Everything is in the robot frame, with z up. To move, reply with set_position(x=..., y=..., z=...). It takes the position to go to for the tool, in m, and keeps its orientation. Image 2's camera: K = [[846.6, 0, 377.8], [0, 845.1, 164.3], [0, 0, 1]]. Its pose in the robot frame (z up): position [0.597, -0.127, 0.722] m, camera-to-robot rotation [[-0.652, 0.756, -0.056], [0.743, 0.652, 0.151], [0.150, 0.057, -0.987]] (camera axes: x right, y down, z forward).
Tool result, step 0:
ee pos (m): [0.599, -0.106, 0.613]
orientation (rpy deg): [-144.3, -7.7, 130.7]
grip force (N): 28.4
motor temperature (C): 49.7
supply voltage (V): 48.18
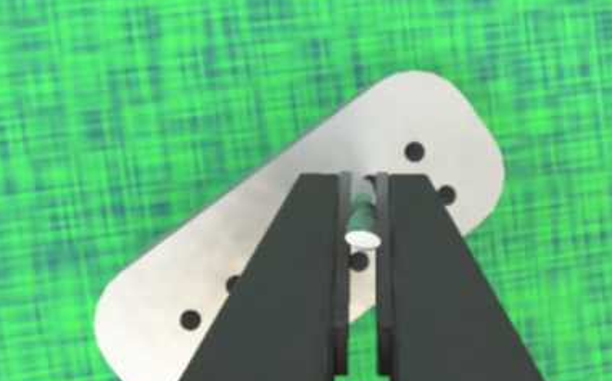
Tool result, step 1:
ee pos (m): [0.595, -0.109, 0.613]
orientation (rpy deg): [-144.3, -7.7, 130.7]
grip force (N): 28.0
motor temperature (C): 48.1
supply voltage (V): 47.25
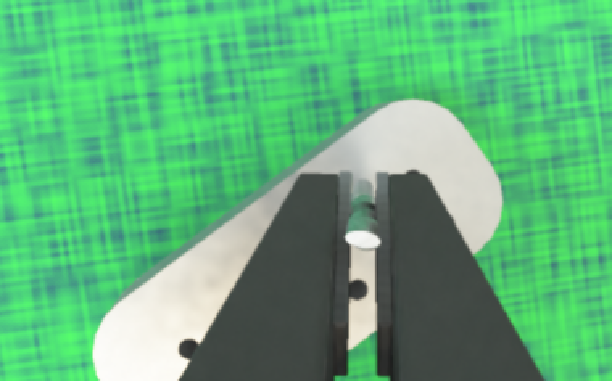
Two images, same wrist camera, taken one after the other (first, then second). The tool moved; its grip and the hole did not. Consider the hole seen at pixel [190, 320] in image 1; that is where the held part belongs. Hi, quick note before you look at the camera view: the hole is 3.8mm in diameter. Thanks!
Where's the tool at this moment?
[0.595, -0.109, 0.613]
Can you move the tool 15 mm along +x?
set_position(x=0.610, y=-0.109, z=0.613)
